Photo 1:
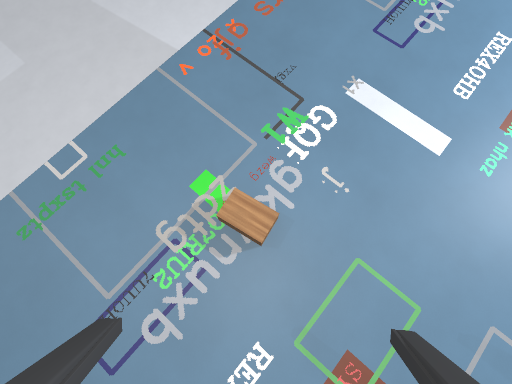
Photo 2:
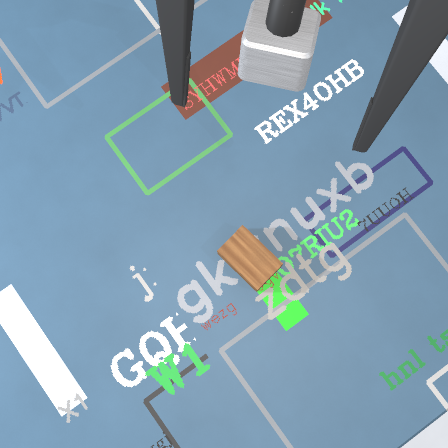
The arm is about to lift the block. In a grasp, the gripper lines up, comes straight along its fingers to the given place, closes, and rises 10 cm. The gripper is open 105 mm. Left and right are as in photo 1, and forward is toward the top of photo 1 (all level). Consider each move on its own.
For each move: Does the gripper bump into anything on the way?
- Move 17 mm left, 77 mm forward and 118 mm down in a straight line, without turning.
Yes
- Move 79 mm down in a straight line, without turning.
No
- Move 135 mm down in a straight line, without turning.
Yes
